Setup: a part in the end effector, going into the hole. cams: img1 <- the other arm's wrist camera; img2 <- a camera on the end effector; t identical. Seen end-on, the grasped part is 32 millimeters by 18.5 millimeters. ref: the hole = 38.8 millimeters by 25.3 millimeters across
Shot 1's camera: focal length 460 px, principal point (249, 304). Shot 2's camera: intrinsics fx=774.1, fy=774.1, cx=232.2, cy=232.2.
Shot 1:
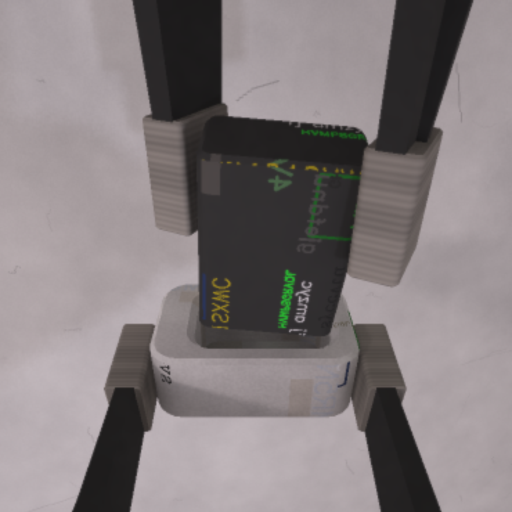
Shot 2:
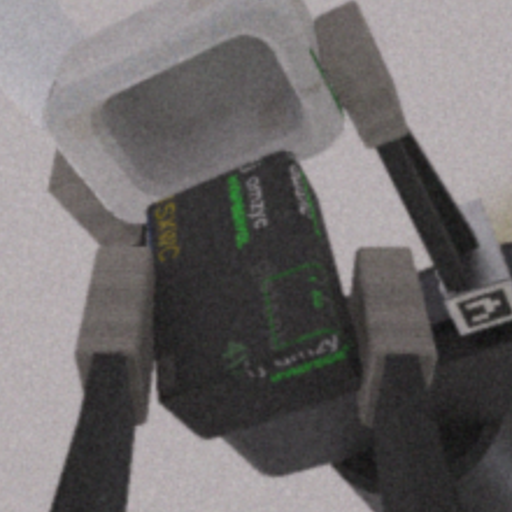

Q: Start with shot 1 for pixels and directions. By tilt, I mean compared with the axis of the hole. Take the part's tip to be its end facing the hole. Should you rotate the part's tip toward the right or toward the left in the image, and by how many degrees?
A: Toward the right, 4°

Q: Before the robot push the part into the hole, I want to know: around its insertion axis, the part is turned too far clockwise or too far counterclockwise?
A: Too far clockwise

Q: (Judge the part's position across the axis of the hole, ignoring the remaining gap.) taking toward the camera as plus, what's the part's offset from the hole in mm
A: +13.1 mm

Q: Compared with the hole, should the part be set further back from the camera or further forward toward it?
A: Further back

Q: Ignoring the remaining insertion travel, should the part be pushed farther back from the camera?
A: Yes.

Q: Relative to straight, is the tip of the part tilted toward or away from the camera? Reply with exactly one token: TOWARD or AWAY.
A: AWAY

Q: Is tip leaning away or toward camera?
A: away

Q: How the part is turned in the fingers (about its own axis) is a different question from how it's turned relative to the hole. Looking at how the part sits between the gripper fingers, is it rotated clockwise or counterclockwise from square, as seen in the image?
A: Counterclockwise

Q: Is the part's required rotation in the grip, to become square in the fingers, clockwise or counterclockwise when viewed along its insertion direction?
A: Clockwise

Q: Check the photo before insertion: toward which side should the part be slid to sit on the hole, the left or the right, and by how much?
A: The left, 0.8 mm

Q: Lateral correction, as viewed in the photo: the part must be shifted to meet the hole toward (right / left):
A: Left

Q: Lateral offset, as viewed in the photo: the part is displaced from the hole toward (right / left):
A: Right
